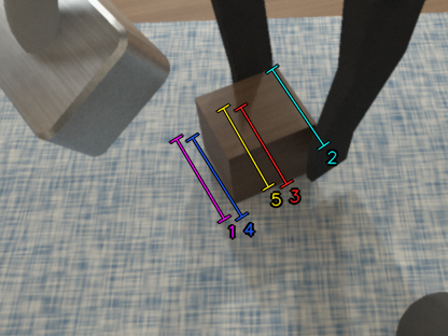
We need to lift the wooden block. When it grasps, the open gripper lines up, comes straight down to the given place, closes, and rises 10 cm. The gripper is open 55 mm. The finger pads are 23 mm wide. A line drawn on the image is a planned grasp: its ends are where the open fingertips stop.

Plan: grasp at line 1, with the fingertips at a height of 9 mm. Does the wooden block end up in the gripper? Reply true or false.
false
